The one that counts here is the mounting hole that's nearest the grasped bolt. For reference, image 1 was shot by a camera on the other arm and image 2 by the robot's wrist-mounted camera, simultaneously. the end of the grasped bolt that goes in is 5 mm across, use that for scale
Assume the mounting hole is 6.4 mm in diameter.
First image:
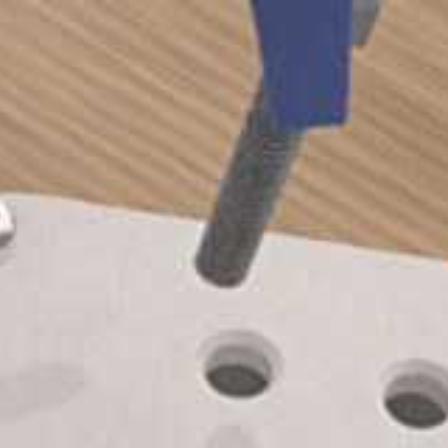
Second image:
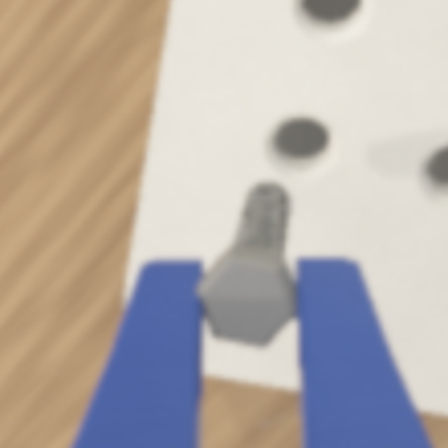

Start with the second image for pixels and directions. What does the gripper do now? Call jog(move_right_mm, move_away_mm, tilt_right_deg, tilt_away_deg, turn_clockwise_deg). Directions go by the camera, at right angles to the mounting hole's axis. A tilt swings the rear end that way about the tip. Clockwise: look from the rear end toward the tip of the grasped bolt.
jog(3.5, -2.4, 2, 11, 0)
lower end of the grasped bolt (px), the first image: (220, 269)
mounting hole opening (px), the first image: (239, 364)
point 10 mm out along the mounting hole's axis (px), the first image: (250, 288)
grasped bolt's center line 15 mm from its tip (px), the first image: (270, 137)
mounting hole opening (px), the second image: (302, 147)
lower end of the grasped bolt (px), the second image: (268, 201)
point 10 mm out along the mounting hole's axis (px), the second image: (302, 188)
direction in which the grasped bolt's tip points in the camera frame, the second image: [0.08, -0.28, 0.96]
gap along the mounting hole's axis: 8.5 mm
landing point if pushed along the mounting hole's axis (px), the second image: (270, 166)
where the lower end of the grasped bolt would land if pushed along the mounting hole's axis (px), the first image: (212, 334)
